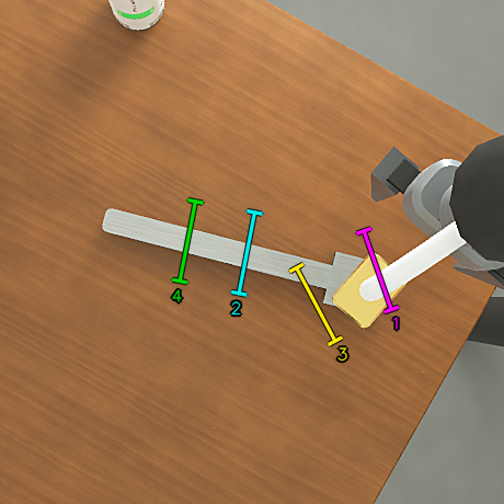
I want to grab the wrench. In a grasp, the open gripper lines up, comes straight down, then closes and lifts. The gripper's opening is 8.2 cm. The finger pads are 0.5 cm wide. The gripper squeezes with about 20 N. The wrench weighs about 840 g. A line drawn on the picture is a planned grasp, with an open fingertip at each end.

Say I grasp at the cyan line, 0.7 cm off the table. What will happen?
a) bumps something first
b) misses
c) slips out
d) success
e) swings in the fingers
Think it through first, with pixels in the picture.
Open fingertips: (238, 293) and (254, 212)
Way in: clear.
The fingers overlap it by 0.7 cm from their tips.
Width at the pads: 2.3 cm
Once gripped, the pads press on it head-on.
Weight: about 840 g
Center of mass: (256, 258), 1.0 cm horizontally from the middle of where it's gripped
The pads can hold that.
Answer: d
